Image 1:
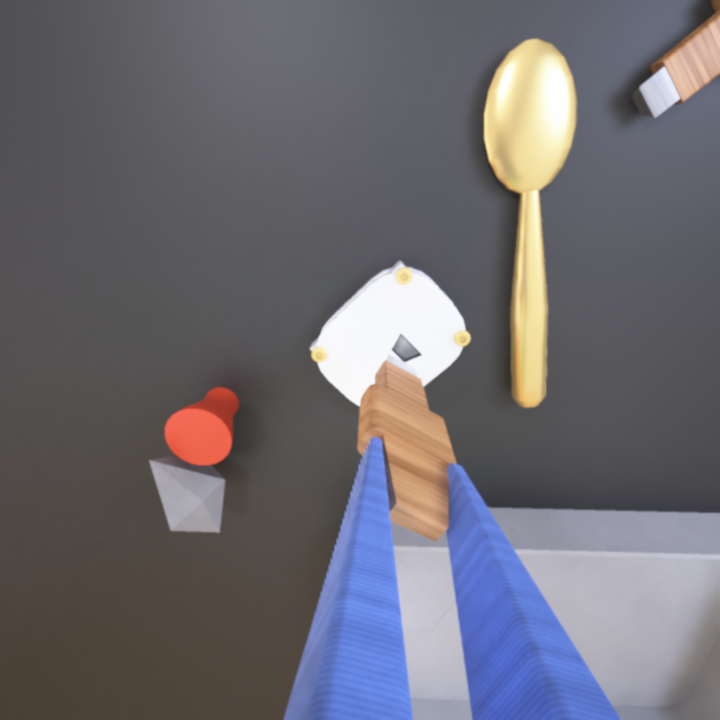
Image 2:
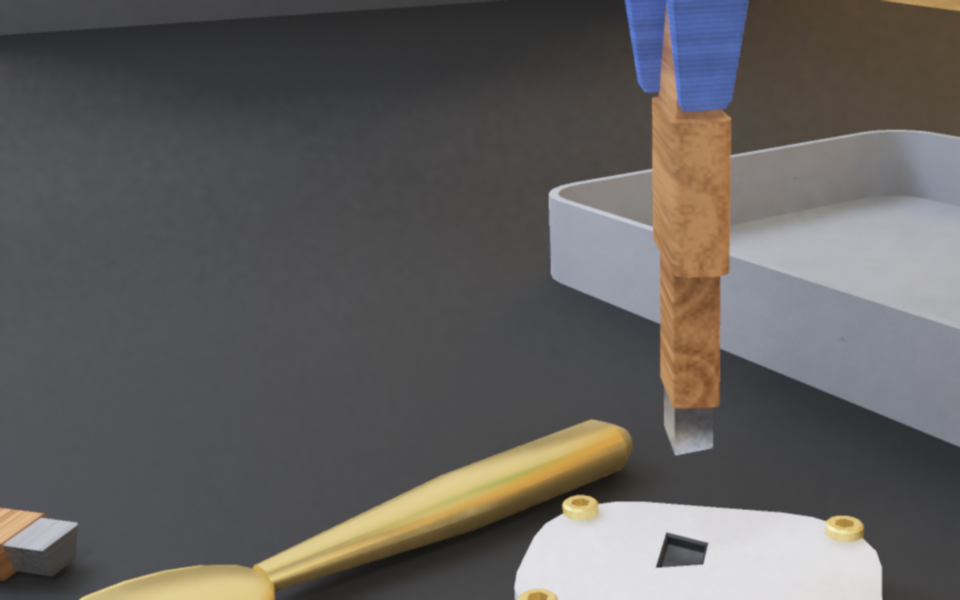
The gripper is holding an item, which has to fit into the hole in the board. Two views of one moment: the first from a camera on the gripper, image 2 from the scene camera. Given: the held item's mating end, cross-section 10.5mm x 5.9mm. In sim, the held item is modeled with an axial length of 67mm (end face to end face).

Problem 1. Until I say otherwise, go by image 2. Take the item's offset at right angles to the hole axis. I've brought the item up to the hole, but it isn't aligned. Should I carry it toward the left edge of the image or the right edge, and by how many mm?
The left edge, 0.8 mm
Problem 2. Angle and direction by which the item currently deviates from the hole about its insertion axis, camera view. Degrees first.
16.0° counterclockwise
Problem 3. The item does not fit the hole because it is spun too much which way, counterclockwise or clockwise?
counterclockwise
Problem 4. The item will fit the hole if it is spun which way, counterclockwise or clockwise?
clockwise
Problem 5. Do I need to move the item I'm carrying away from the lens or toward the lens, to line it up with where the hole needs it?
I need to move it away from the lens.
